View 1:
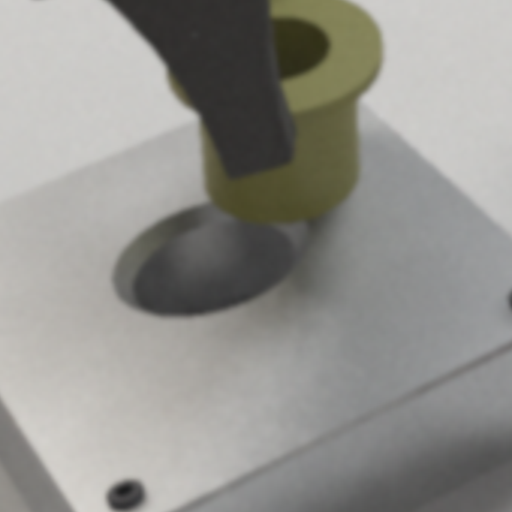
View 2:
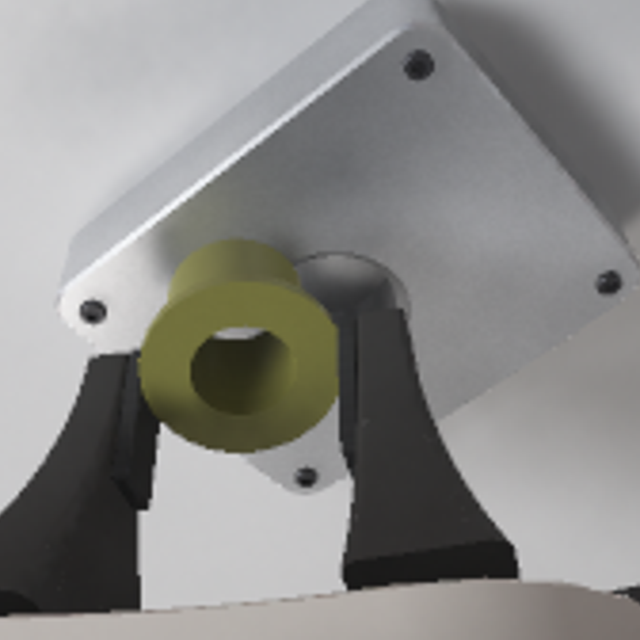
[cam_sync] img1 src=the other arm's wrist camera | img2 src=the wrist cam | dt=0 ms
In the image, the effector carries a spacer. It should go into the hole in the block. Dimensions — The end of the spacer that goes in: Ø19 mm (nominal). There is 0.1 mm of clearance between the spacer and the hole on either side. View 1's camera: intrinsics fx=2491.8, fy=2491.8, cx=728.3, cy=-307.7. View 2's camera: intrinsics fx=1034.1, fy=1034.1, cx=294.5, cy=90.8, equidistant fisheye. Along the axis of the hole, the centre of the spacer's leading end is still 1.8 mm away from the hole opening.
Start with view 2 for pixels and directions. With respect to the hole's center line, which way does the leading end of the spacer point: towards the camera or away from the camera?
Away
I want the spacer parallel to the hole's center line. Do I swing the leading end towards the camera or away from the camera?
Towards
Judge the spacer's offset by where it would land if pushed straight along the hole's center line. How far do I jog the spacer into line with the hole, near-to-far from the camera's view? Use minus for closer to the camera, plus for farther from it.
+5.6 mm
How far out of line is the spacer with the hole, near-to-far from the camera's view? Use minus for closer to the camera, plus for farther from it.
-5.6 mm
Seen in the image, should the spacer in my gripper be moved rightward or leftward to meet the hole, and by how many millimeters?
Rightward, 13.6 mm
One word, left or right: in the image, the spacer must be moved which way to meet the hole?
right
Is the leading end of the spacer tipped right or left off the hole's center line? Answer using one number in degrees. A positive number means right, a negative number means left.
-4
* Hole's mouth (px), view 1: (210, 255)
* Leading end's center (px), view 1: (282, 174)
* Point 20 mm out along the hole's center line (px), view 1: (176, 112)
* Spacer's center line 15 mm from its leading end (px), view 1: (276, 74)
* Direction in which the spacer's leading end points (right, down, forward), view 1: [-0.03, 0.88, 0.47]
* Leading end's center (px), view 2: (235, 299)
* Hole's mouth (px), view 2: (332, 317)
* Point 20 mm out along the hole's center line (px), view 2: (342, 413)
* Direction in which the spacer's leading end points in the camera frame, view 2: [-0.10, -0.30, 0.95]
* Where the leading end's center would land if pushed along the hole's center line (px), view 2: (235, 291)
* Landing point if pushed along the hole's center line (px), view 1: (285, 186)
